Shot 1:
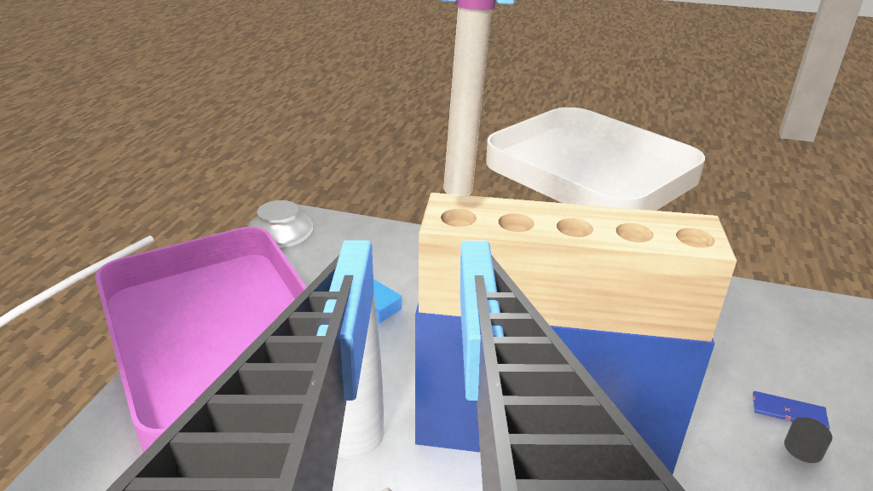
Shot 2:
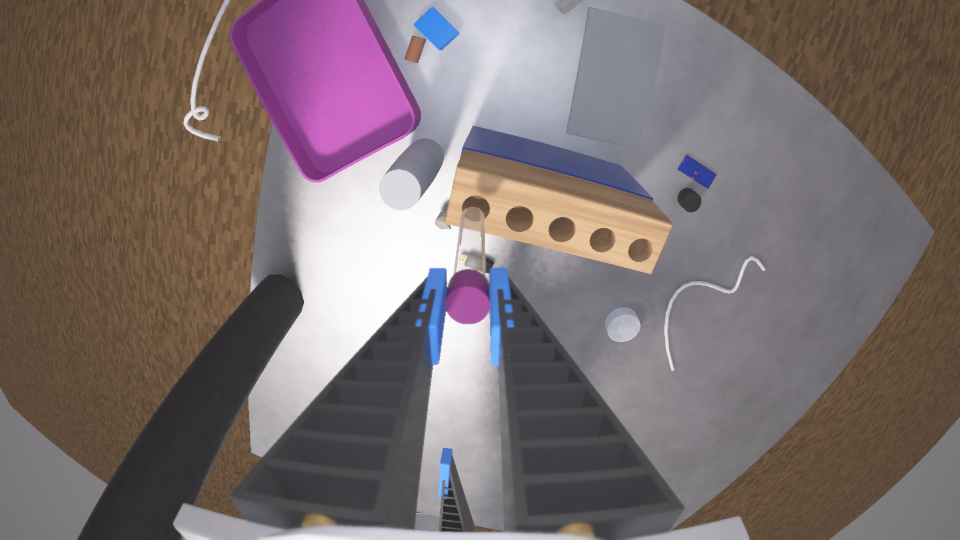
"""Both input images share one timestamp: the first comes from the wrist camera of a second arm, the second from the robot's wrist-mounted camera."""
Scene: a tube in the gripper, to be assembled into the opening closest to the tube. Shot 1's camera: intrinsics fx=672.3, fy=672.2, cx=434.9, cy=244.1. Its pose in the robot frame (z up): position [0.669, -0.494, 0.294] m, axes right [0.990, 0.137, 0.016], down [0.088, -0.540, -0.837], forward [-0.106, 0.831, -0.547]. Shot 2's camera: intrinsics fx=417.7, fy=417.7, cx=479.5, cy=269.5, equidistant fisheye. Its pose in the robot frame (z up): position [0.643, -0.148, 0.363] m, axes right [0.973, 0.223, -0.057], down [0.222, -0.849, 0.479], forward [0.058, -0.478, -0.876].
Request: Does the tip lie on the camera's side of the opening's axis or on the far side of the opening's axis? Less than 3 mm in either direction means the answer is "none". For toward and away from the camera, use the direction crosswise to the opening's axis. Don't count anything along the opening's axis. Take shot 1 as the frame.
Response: none

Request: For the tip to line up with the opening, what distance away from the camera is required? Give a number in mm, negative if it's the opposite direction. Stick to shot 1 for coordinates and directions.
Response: 0.1

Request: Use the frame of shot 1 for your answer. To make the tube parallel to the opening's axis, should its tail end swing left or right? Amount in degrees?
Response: 2.7° left

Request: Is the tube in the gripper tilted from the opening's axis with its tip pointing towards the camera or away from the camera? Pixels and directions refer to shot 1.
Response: Towards

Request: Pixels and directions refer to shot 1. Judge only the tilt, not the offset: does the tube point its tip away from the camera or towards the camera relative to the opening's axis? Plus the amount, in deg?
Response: 2.6° towards
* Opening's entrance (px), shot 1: x=458, y=217
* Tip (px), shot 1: x=457, y=191
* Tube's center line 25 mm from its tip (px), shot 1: x=462, y=138
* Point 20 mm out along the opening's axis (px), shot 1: x=460, y=178
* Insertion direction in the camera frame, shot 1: [-0.02, 0.84, 0.55]
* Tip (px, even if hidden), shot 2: x=472, y=217
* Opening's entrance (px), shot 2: x=475, y=208
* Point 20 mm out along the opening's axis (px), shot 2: x=473, y=221
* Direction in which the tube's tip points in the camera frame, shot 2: [0.00, -0.45, 0.90]
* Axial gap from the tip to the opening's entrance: 13.7 mm
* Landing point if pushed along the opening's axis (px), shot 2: x=474, y=208
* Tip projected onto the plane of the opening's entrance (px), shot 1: x=456, y=217

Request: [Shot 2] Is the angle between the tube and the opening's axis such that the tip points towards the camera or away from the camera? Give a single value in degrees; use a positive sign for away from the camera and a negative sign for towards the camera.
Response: 2.7

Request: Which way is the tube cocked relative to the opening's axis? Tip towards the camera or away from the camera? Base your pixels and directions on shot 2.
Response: Away
